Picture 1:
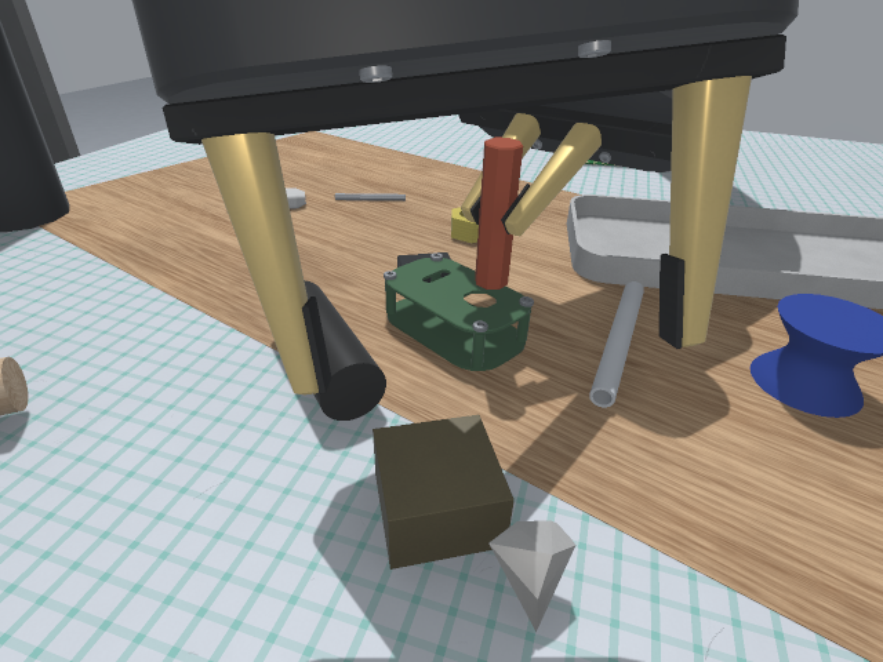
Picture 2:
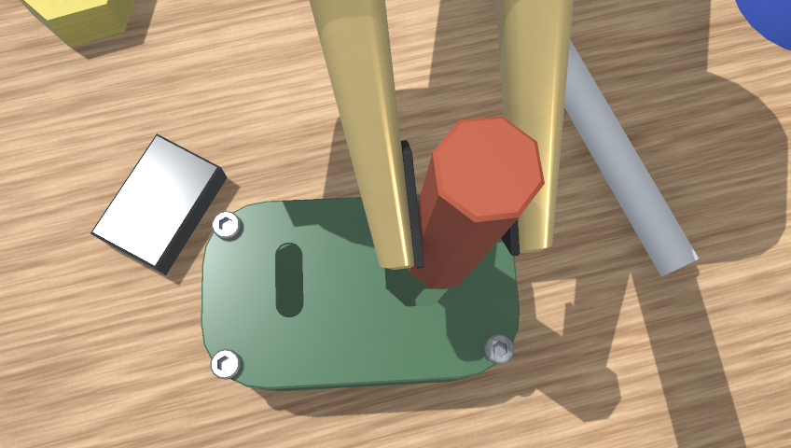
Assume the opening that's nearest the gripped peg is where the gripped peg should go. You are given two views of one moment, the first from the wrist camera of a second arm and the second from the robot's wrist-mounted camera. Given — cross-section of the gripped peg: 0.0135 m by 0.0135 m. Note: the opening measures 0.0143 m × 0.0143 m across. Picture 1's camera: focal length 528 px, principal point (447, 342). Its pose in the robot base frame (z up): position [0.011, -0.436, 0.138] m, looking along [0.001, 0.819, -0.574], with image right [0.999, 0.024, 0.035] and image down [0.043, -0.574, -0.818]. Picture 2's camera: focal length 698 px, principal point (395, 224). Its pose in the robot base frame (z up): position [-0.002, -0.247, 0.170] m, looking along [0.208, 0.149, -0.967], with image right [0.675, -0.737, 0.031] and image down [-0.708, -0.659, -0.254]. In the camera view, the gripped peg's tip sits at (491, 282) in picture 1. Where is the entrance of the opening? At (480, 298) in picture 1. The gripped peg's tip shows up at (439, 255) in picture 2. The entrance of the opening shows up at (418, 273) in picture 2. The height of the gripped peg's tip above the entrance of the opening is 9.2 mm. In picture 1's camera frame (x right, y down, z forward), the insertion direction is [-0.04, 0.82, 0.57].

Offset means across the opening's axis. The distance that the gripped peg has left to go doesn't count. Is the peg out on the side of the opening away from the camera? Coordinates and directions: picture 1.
No
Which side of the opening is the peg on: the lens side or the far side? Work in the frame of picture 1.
the lens side
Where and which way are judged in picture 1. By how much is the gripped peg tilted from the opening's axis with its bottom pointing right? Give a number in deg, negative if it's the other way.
0
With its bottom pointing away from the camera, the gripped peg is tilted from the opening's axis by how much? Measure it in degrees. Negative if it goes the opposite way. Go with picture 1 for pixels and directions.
1
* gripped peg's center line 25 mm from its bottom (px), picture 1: (496, 227)
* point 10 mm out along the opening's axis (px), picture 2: (421, 264)
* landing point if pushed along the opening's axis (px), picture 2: (435, 264)
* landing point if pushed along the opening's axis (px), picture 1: (489, 300)
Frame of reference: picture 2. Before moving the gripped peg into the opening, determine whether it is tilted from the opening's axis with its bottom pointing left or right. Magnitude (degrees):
1° left
